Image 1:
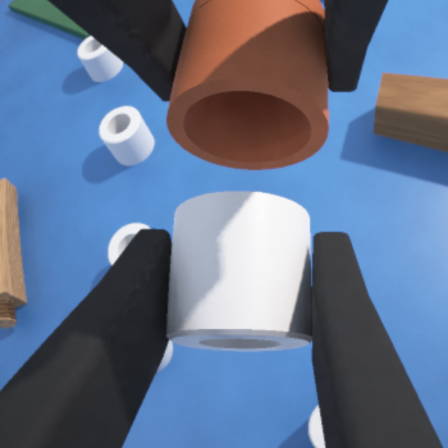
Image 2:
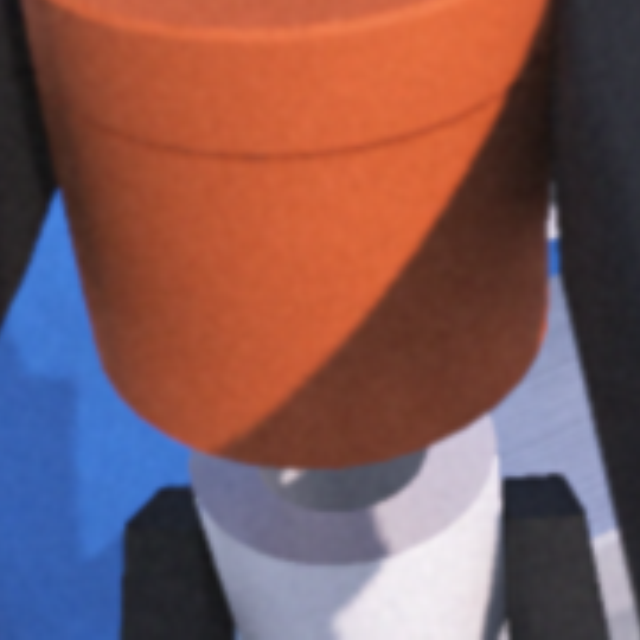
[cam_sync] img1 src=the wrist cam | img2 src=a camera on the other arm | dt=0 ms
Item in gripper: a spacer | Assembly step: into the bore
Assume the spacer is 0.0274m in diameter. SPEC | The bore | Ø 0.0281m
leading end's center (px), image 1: [241, 220]
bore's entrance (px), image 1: [246, 130]
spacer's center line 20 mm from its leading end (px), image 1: [240, 318]
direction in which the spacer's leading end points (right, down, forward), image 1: [-0.03, -0.89, 0.46]
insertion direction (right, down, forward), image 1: [0.01, -0.89, 0.46]
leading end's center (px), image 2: [340, 448]
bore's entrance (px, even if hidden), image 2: [319, 304]
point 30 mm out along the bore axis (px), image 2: [349, 539]
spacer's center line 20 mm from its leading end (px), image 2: [366, 577]
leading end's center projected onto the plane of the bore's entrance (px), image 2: [321, 282]
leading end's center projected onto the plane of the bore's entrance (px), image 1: [248, 137]
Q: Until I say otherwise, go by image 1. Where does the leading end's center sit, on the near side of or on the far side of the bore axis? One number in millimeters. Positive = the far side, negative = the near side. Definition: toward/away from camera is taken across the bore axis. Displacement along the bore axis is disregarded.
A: +2.7
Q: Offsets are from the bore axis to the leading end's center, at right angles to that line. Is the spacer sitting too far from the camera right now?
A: Yes
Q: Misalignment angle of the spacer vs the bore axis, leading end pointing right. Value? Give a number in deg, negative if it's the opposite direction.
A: -2
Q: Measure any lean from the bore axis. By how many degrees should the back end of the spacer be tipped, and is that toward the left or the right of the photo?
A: 2°, toward the left.
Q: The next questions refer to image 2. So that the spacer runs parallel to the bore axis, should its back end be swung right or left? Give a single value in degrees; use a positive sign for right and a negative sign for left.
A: -2
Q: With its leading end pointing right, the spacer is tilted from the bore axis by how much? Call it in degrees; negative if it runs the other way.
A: -2
